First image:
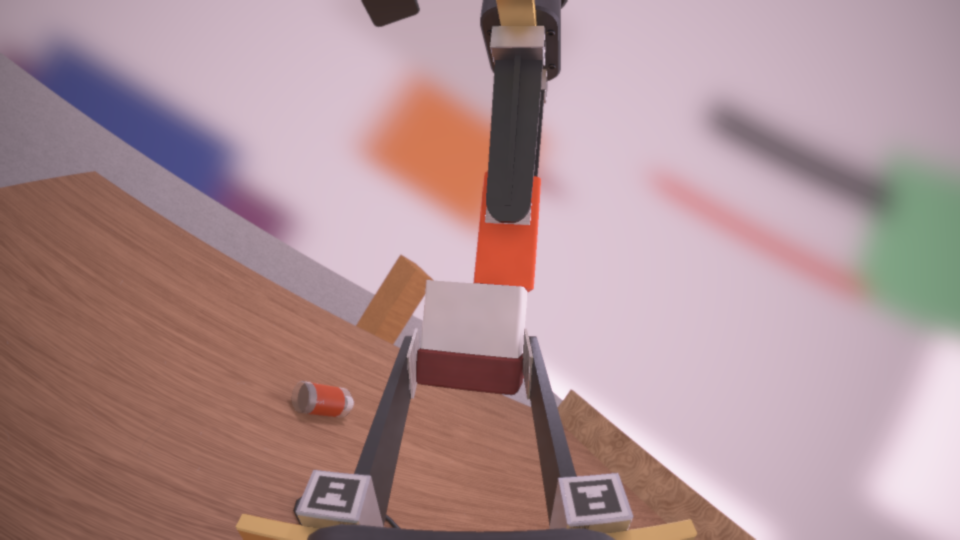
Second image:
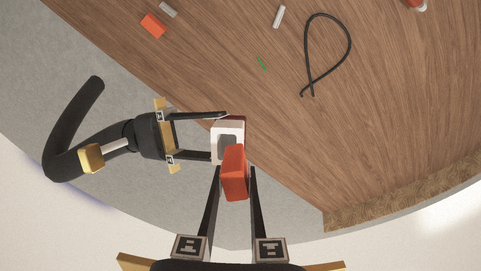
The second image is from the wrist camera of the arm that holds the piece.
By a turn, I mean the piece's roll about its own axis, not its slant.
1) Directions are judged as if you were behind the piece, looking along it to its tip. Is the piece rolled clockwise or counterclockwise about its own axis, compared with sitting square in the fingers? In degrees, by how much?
12° counterclockwise

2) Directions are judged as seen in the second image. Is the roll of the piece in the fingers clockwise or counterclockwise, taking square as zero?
counterclockwise

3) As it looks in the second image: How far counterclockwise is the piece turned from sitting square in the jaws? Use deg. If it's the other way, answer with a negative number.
+12

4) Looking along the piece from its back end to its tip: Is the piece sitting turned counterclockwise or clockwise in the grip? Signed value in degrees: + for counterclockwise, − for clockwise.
+12
